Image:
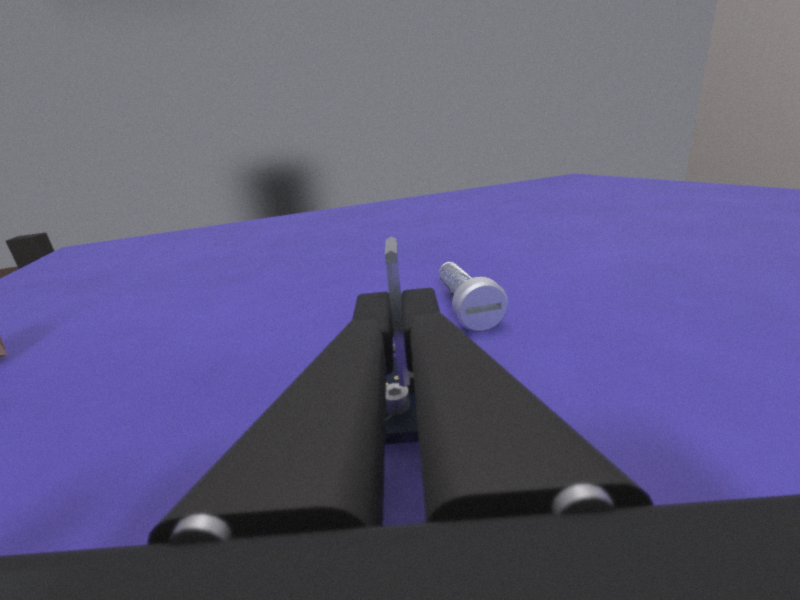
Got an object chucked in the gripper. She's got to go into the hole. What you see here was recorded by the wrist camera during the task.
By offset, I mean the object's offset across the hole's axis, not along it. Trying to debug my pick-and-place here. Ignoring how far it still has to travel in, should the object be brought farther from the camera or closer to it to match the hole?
Farther
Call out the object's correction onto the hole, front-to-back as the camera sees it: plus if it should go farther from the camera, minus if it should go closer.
+2 mm
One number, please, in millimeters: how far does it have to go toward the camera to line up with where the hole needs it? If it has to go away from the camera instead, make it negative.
-2 mm
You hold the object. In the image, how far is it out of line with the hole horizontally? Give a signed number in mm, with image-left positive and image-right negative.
-3 mm
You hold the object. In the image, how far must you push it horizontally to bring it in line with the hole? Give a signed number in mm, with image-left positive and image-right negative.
+3 mm
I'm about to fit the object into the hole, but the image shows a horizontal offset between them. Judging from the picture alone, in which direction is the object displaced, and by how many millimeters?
Right, 3 mm.
